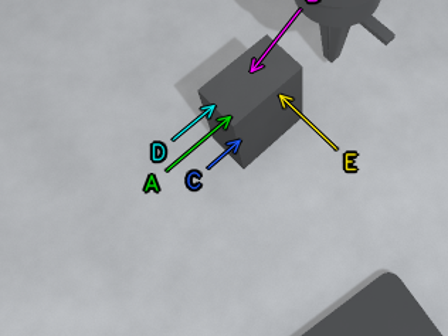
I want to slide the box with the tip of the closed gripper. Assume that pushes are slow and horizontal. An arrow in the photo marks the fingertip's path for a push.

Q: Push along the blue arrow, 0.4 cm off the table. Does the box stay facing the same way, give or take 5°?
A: Yes
